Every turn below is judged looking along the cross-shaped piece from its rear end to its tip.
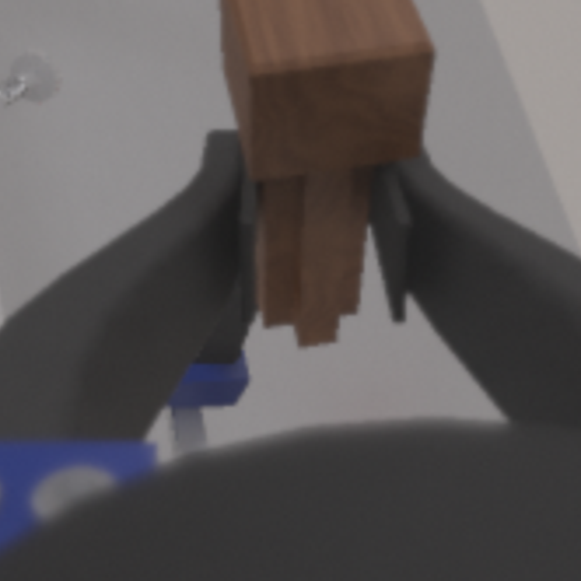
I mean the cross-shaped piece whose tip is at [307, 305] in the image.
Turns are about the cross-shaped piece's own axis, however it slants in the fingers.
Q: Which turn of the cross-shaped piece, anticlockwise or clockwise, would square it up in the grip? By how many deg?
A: Clockwise, 11°
